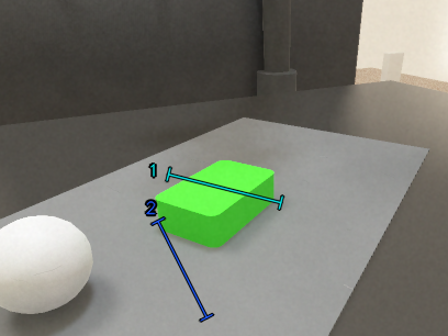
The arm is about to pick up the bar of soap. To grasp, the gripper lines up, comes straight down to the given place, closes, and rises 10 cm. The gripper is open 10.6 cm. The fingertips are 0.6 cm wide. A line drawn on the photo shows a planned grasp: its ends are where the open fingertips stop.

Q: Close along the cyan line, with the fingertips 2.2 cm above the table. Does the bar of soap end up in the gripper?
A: Yes
